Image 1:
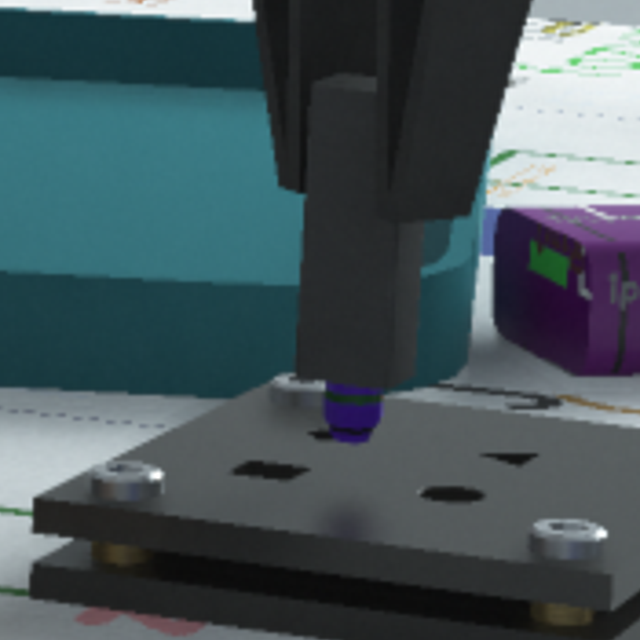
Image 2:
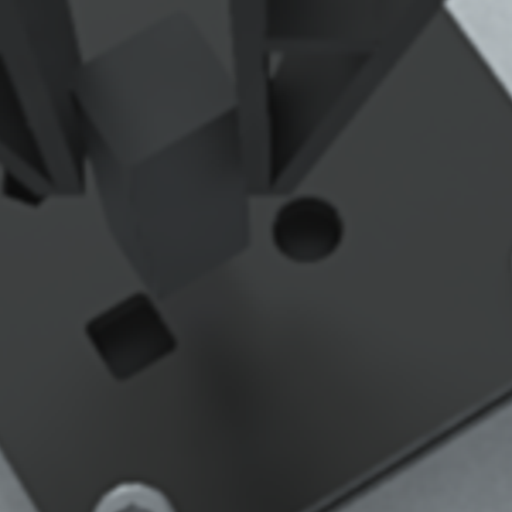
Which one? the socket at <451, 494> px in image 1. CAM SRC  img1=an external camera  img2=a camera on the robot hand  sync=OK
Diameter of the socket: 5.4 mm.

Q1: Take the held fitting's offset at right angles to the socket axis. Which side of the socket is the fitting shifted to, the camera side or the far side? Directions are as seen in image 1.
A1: The far side, 5.0 mm.

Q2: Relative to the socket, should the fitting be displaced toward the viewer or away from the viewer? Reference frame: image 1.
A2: Toward the viewer

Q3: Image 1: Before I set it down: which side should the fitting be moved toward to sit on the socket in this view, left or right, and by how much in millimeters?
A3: Right, 8.5 millimeters

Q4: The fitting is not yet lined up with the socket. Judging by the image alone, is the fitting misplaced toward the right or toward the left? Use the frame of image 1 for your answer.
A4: Toward the left

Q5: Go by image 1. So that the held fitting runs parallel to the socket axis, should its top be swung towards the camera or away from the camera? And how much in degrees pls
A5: away, 1°
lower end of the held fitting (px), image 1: (350, 439)
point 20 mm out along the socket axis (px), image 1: (464, 251)
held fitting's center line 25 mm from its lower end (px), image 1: (369, 139)
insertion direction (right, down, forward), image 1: [-0.05, 0.99, 0.14]
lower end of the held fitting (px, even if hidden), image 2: (184, 259)
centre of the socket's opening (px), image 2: (307, 229)
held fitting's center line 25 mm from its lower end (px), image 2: (160, 120)
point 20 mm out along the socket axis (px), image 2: (303, 120)
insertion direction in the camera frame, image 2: [0.02, 0.25, 0.97]
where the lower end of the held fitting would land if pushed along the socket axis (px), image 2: (187, 273)
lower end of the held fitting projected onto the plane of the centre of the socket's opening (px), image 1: (349, 475)

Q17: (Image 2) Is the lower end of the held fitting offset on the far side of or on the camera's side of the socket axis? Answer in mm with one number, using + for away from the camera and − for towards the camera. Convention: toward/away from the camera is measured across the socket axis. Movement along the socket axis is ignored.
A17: -2.2

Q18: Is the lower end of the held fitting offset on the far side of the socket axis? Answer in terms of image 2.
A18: no
